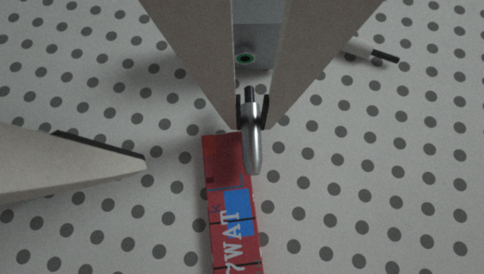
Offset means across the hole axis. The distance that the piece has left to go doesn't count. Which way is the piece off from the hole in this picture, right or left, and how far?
Right, 2 mm

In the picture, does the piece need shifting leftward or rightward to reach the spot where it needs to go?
It needs shifting leftward.

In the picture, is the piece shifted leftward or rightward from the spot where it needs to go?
It's shifted rightward.

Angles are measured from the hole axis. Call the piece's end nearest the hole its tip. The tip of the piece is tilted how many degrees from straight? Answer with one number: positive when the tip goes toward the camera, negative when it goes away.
+3°

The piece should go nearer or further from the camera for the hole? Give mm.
Nearer, 4 mm.

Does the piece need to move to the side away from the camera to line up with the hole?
No
